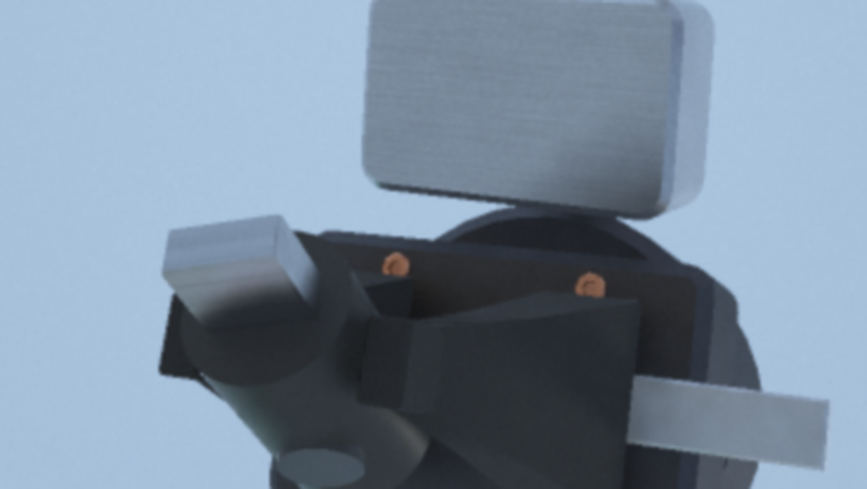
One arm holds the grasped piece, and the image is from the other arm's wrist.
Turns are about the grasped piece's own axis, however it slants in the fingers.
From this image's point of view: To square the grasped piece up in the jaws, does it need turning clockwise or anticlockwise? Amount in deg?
Clockwise, 15°
